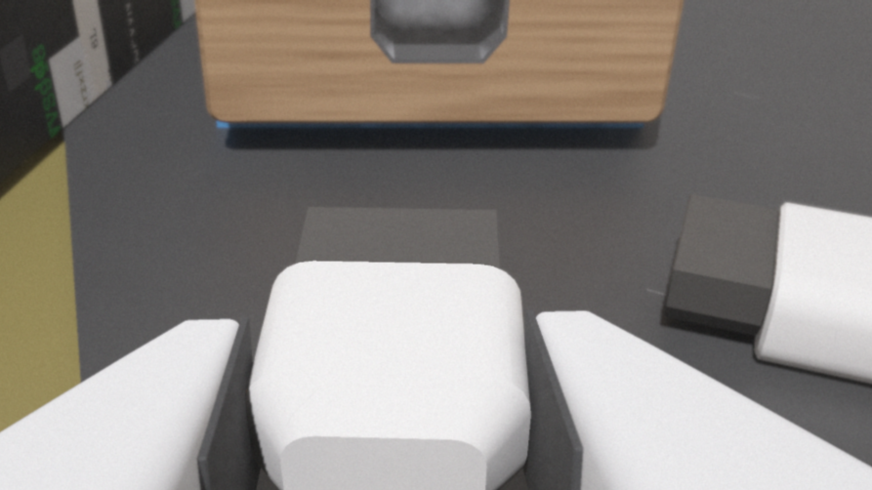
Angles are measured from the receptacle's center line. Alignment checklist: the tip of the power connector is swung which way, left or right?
right
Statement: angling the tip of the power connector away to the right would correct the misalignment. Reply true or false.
false
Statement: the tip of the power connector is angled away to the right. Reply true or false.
true
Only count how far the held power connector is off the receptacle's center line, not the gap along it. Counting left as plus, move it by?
-8.3 mm
